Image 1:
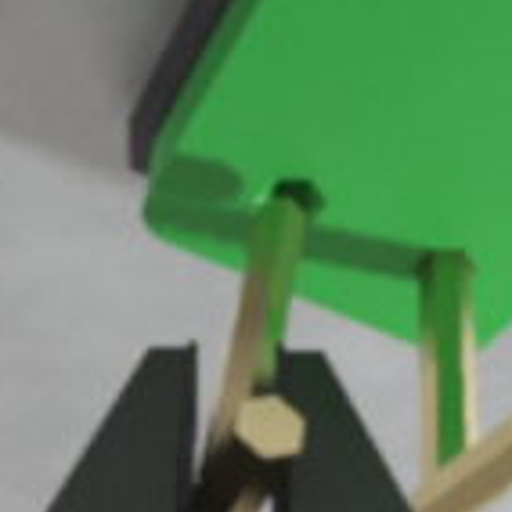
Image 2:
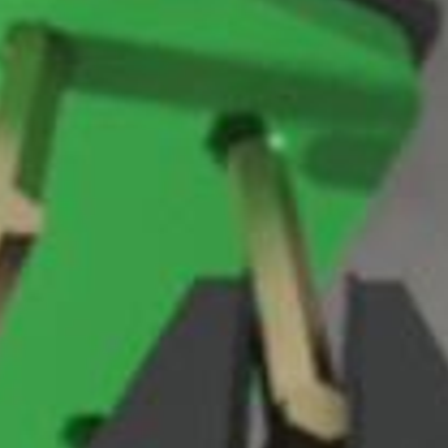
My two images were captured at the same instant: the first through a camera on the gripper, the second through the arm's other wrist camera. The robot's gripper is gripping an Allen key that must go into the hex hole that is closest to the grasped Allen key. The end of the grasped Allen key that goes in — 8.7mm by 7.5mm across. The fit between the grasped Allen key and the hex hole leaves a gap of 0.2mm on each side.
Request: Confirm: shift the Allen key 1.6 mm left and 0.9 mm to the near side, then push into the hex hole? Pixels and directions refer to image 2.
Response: No. Tilt the Allen key's back end 4 degrees left and 2 degrees to the near side, pivoting on its tip. Twist it 10 degrees clockwise, as seen from its back end. Then make that move, and guide it straight in.
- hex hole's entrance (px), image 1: (292, 201)
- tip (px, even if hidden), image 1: (280, 215)
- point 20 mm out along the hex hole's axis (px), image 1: (283, 294)
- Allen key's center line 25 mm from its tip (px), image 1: (257, 331)
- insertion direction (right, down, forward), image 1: [0.09, -0.83, 0.55]
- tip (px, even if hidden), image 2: (255, 161)
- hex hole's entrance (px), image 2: (242, 142)
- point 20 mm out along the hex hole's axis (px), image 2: (245, 217)
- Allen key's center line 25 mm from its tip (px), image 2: (275, 267)
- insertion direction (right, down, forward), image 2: [-0.06, -0.63, 0.77]
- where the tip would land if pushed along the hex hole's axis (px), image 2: (254, 147)
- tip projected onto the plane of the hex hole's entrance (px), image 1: (281, 197)
